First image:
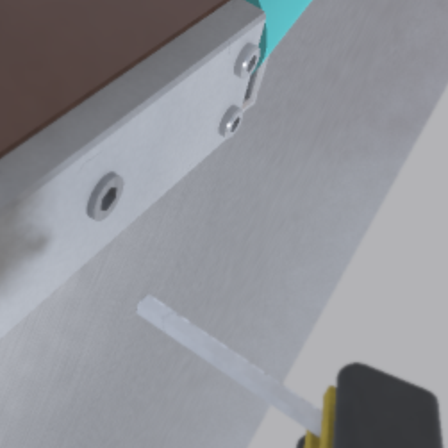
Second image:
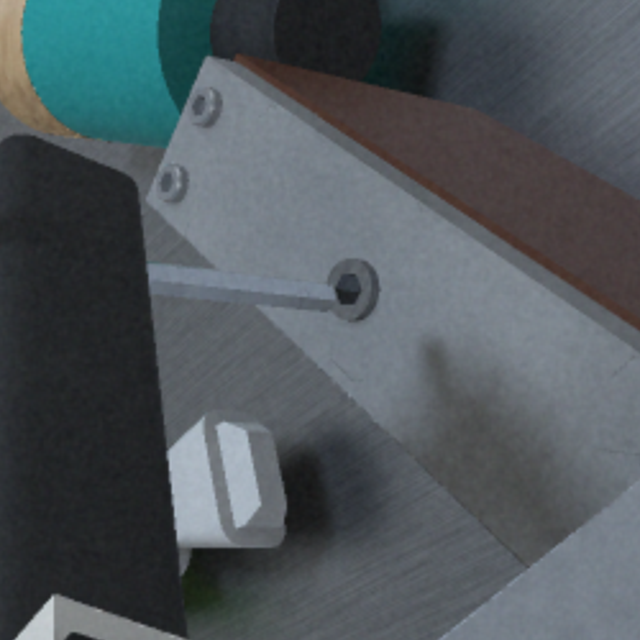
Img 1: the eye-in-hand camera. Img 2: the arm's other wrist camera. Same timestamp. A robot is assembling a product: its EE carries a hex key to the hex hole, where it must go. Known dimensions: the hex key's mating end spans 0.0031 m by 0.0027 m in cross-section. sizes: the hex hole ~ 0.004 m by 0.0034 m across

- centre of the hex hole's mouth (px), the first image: (108, 198)
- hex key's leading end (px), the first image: (142, 303)
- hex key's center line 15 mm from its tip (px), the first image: (238, 368)
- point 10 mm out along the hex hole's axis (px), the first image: (171, 236)
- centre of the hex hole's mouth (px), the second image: (348, 289)
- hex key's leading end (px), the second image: (325, 297)
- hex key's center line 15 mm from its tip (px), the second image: (206, 283)
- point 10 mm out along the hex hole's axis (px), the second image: (276, 278)
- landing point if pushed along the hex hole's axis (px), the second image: (419, 310)
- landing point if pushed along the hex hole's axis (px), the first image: (62, 254)

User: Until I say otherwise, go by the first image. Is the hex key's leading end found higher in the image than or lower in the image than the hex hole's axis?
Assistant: lower

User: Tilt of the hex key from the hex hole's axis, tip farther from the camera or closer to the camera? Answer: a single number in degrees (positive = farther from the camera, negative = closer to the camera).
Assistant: 2

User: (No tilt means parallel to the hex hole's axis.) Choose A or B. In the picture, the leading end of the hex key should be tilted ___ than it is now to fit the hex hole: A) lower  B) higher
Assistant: A

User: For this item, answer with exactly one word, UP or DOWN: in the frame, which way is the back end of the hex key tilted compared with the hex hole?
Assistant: DOWN

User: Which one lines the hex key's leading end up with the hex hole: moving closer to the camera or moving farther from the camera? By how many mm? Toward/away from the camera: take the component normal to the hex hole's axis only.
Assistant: 4.0 mm farther

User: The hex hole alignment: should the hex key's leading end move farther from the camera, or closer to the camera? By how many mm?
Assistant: 4.0 mm farther

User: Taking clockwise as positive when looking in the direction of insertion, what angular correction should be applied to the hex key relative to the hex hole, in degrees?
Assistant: -11°

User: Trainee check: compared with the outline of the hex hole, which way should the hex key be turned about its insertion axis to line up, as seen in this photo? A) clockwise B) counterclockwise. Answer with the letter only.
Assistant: B
